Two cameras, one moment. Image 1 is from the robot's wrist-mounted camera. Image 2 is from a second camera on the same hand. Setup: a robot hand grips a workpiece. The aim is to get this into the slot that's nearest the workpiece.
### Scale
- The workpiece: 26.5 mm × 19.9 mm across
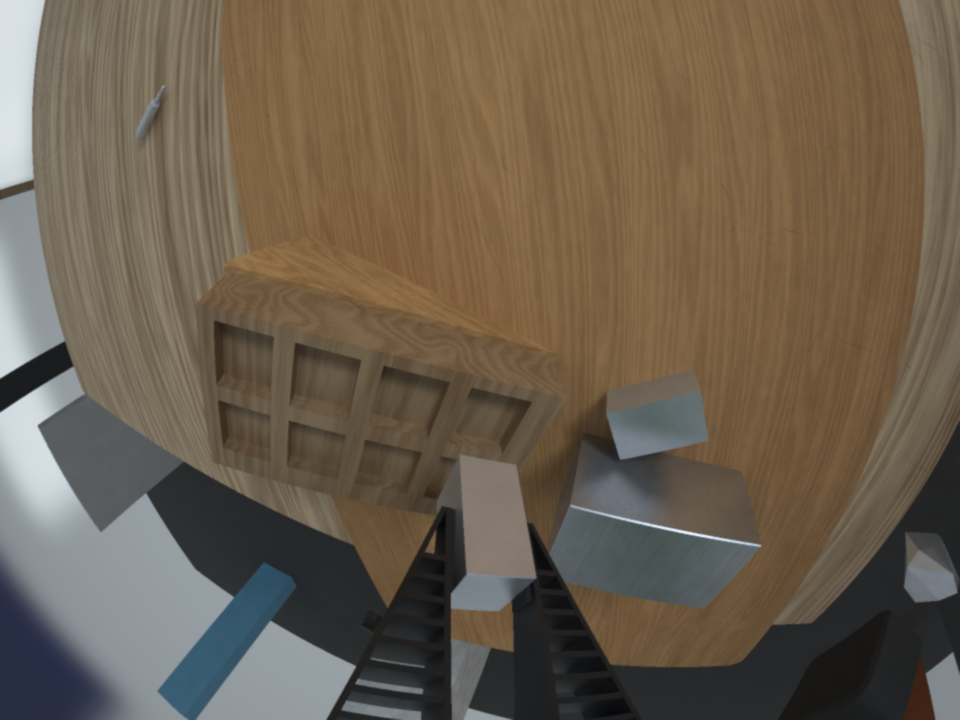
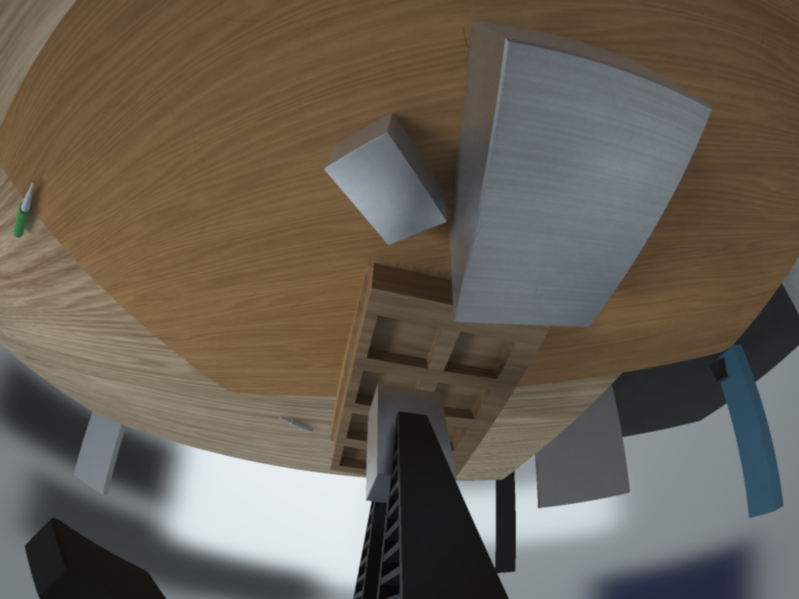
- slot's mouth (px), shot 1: (488, 423)
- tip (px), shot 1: (474, 483)
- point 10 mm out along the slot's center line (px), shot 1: (490, 441)
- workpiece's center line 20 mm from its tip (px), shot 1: (479, 531)
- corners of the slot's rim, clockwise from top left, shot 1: (471, 387), (532, 401), (501, 454), (446, 443)
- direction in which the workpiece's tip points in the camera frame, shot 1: [-0.07, -0.57, 0.82]
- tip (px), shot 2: (403, 404)
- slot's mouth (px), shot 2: (404, 343)
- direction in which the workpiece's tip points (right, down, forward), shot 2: [-0.04, -0.48, 0.87]
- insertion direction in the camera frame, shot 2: [-0.04, -0.48, 0.87]
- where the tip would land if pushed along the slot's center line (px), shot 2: (400, 356)
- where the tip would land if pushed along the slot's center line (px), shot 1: (469, 420)
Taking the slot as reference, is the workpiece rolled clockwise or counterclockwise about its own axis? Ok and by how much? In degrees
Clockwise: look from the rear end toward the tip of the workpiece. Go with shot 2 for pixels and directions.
0 deg
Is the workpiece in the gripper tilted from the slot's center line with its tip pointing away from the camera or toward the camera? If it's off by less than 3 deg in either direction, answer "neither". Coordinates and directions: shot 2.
neither
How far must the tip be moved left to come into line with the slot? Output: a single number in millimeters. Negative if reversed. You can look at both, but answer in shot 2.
-2.4
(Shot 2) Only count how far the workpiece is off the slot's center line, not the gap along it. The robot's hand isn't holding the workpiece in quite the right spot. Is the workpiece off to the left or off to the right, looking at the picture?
It's off to the left.
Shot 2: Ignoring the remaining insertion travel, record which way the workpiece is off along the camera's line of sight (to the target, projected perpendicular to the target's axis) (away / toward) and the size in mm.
Away, 7.6 mm
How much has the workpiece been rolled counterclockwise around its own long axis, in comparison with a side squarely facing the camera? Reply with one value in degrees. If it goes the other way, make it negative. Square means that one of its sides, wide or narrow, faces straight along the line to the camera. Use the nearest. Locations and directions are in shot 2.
-18
